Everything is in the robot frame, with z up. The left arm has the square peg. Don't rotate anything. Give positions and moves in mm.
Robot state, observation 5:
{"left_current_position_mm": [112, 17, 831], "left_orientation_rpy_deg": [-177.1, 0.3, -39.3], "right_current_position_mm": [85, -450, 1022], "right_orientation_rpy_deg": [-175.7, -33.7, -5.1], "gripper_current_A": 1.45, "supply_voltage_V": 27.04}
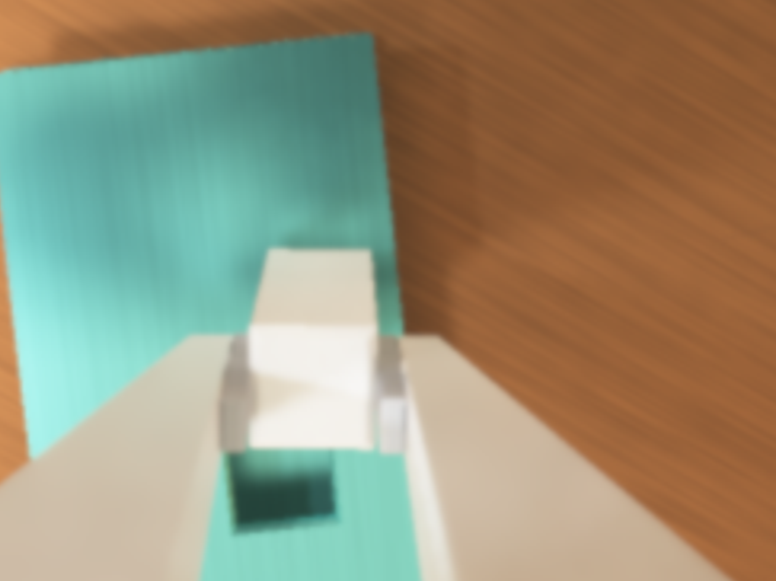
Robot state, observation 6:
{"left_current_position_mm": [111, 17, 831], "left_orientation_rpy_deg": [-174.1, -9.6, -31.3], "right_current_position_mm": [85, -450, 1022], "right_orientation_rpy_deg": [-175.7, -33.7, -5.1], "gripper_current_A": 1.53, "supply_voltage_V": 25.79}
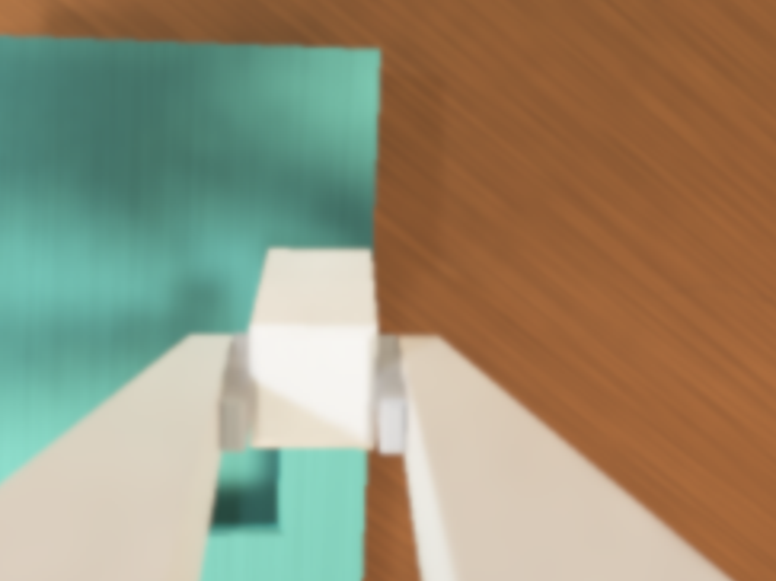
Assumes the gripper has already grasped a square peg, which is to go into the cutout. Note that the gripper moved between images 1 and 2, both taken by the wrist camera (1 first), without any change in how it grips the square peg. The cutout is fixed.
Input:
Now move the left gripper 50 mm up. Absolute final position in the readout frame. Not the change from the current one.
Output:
[111, 17, 881]
